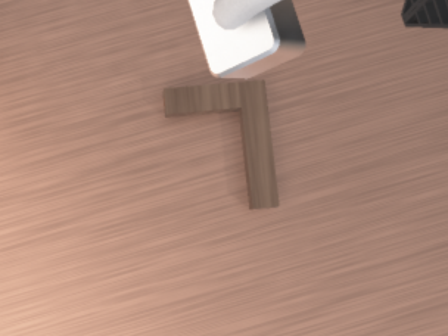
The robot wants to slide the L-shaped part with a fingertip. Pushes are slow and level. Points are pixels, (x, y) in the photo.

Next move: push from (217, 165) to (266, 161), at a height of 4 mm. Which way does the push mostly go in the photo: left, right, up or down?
right

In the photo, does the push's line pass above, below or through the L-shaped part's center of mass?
Below it

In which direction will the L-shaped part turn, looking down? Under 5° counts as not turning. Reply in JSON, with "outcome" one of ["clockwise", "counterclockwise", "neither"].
{"outcome": "counterclockwise"}
